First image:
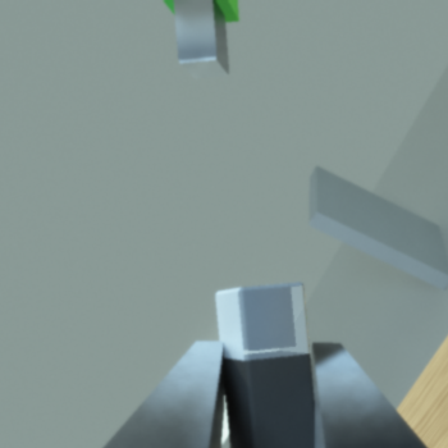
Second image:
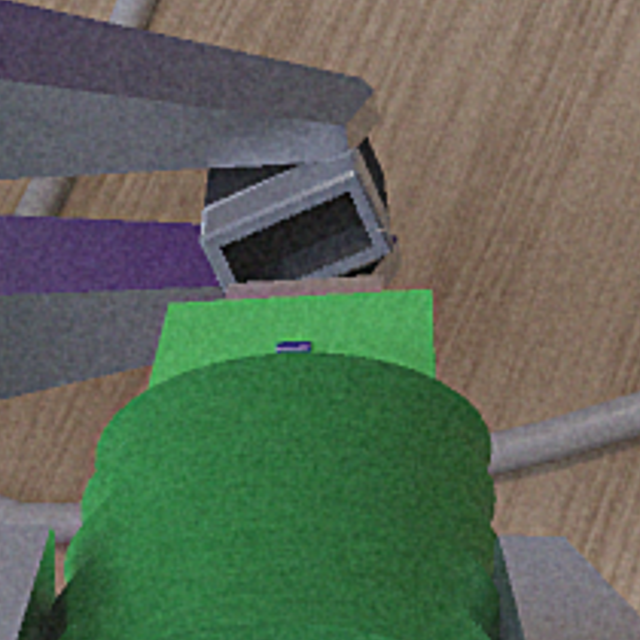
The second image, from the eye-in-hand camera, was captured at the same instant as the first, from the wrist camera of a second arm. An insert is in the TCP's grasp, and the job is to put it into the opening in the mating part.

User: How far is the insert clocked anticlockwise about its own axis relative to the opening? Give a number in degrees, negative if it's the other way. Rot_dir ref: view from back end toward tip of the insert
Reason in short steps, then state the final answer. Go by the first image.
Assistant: Across its tip, its midline runs from (187, 71) to (222, 67)
Matched to the opening, that would run from (187, 70) to (222, 69)
So it's rolled about 20° clockwise
So: -20

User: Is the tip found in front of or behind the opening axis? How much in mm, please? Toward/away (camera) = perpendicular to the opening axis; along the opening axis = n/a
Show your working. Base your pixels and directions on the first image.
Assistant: The first image: tip at (205, 69), opening at (257, 287)
The second image: tip at (307, 308), opening at (296, 246)
Let g be the gap along the axis, d the offset away from the first image's camera, and s the offset to the right in the first image
s ≈ -4.1 mm
In the first image it looks 29.0 mm out along the axis: 1.0 g - 0.02 d = 29.0
In the second image it looks 0.8 mm across the axis (right is positive): 0.98 d + 0.19 s = 0.8
Solving: g = 29.0 mm, d = 1.6 mm
So: 1.6 mm behind

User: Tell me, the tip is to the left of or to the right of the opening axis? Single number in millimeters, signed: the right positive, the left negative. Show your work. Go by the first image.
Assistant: Tip at (205, 69), opening at (257, 287)
Gap along the axis ≈ 29.0 mm
Pushed straight in, it lands at (226, 290)
Its miss has a component of 31.5 px to the left
Scale that way ≈ 7.6 px/mm
Offset = 31.5 / 7.6 = 4.1 mm
So: -4.1
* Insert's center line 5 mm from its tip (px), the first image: (202, 30)
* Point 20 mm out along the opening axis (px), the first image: (243, 133)
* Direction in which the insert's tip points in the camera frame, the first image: [0.07, 0.99, 0.09]
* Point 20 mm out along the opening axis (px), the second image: (297, 322)
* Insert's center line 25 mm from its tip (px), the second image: (294, 440)
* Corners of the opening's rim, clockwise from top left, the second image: (219, 246), (348, 190), (373, 246), (245, 301)
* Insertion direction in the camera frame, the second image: [0.00, -0.42, 0.91]
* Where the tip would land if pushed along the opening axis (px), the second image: (305, 198)

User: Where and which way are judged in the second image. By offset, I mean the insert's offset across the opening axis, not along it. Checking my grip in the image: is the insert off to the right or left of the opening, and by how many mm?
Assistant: Right, 0.9 mm

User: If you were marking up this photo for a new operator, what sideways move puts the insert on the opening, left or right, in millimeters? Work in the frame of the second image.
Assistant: Left, 0.9 mm
